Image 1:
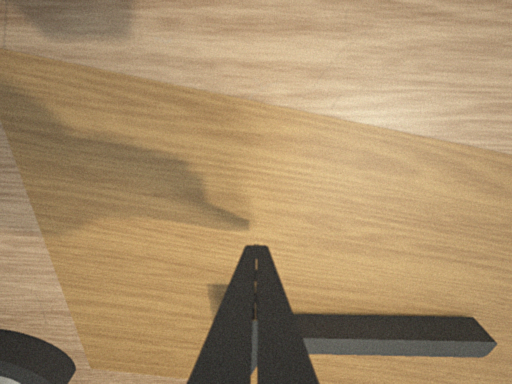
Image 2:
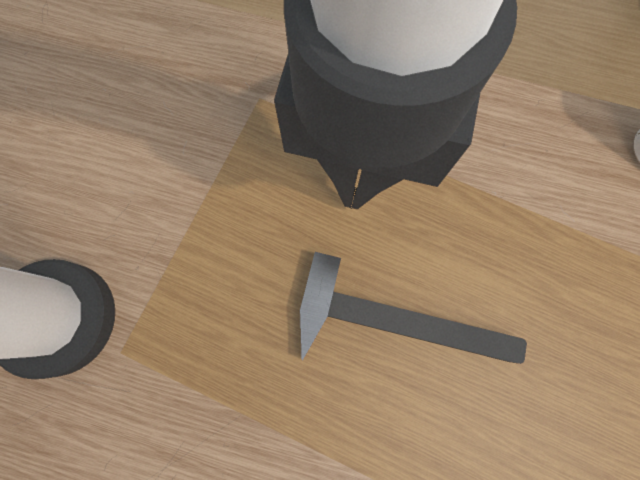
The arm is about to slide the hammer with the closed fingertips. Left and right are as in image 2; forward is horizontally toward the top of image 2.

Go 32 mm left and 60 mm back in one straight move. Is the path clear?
No
